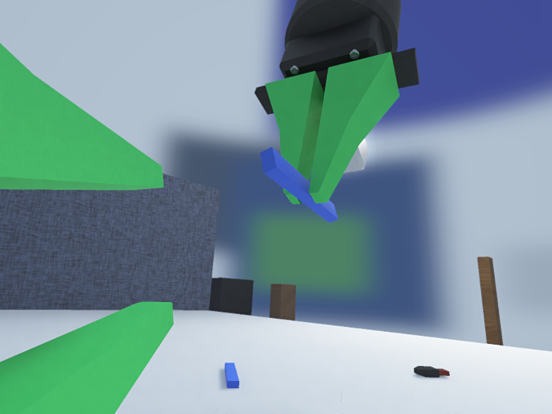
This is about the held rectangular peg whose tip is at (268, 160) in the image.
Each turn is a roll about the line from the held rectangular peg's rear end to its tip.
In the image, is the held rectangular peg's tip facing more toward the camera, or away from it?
toward

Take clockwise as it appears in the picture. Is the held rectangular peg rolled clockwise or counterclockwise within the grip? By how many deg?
19° counterclockwise
